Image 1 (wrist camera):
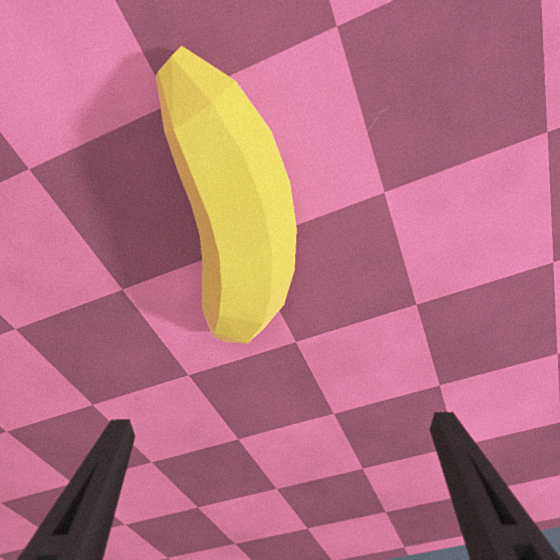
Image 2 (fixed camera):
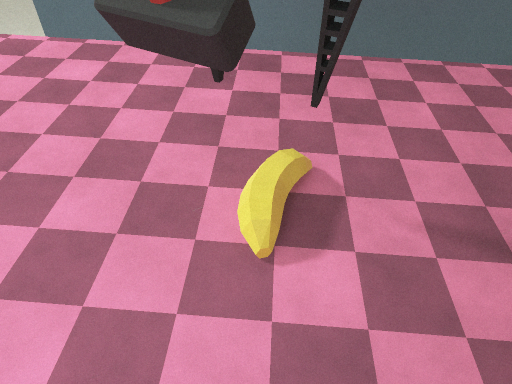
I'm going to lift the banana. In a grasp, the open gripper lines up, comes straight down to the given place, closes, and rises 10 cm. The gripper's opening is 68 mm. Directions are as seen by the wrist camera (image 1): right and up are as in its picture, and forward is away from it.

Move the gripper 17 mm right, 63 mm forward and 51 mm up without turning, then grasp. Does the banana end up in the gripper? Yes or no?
No

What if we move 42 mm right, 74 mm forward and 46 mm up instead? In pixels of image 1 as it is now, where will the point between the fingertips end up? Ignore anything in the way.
[387, 247]

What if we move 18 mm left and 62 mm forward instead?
[233, 367]

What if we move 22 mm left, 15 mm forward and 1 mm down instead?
[197, 409]

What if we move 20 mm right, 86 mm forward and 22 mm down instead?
[326, 407]
